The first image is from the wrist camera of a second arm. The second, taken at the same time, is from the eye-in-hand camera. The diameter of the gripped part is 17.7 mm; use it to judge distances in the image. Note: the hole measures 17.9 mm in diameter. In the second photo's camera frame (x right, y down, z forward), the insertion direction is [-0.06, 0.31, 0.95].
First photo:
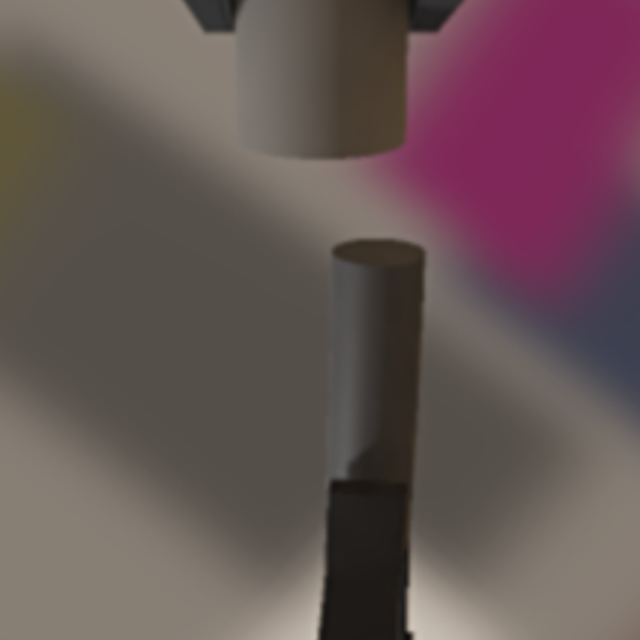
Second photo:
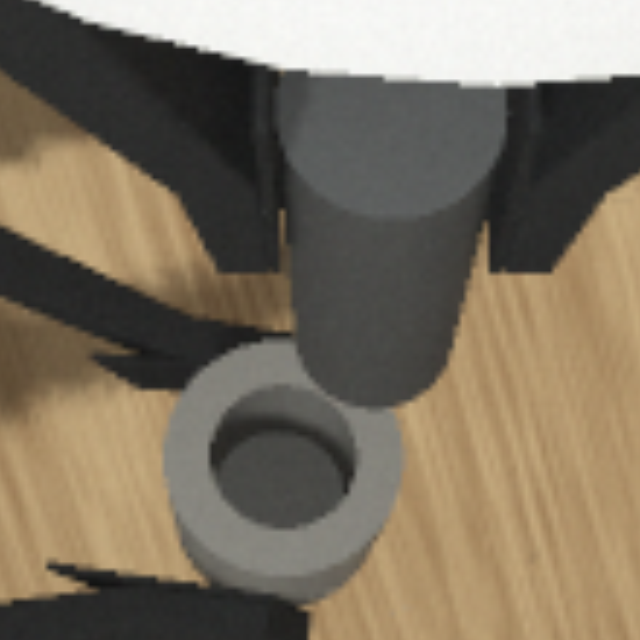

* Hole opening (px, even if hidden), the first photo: (321, 138)
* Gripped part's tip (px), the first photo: (378, 251)
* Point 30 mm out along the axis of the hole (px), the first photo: (320, 298)
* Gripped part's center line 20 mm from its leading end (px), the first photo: (375, 348)
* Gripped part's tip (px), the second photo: (374, 330)
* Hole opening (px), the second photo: (283, 456)
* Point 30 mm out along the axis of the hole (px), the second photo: (290, 403)
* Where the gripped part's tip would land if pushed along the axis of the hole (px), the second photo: (360, 380)
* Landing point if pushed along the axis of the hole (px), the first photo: (381, 128)
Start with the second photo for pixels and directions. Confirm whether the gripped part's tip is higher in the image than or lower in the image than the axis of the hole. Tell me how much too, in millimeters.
9.7 mm higher
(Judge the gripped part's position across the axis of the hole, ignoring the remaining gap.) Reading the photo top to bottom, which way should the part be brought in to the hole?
Toward the bottom
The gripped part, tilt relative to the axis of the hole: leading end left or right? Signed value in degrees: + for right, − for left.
3
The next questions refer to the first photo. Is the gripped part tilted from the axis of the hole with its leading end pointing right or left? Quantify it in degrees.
0 deg
